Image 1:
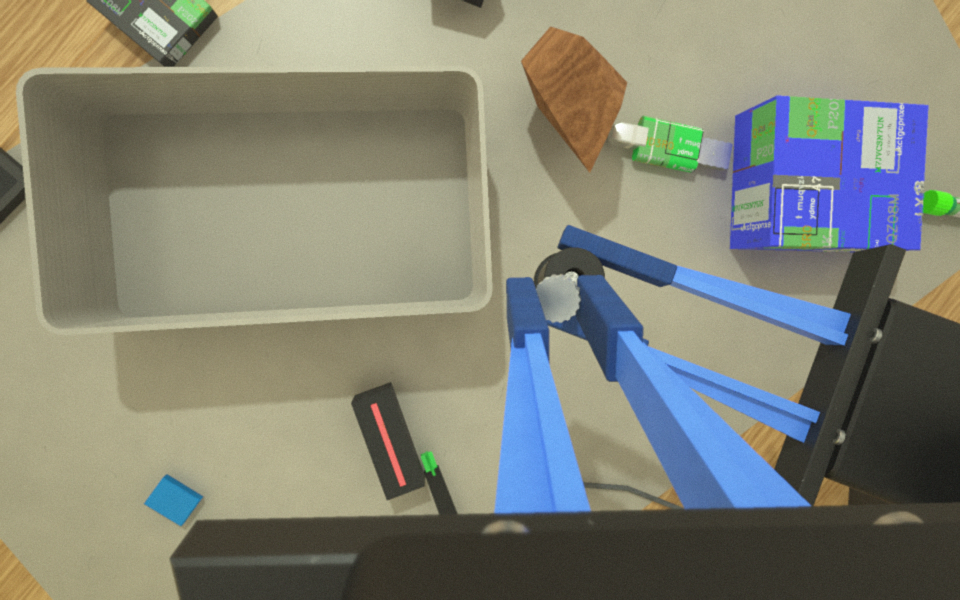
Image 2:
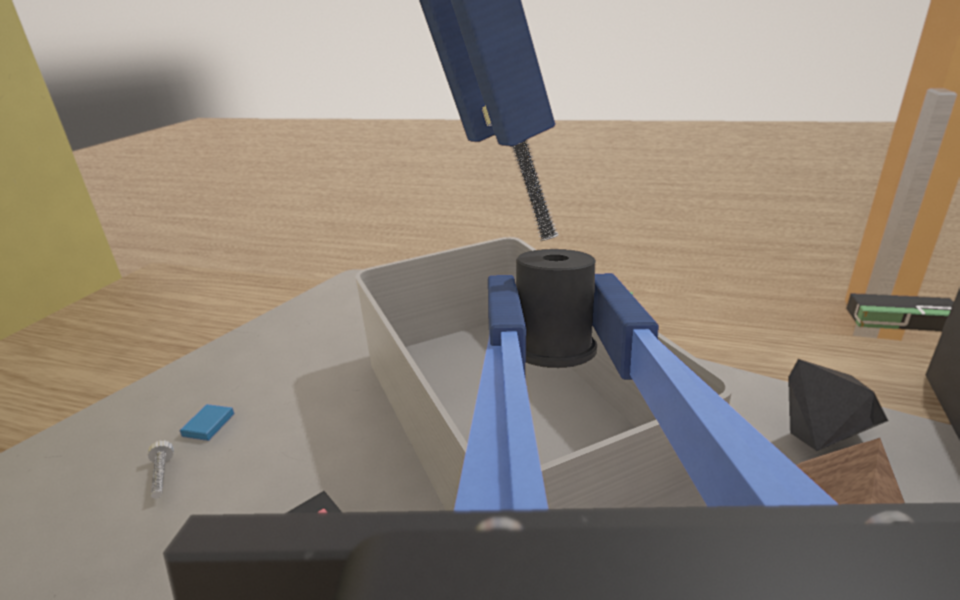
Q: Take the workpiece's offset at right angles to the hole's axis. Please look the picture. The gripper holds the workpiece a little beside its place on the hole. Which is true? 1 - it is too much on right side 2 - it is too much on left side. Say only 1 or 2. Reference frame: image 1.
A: 2
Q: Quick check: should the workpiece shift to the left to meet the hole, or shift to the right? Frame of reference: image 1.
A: It should shift to the right.
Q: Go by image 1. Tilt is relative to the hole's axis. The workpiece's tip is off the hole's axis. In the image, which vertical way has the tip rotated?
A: Up
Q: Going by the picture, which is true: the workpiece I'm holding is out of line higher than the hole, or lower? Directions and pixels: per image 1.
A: lower
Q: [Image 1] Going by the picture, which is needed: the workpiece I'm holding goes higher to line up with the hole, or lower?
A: higher
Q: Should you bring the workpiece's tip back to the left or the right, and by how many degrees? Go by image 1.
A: The left, 15°
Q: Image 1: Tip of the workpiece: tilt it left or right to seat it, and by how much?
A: Left by 15°
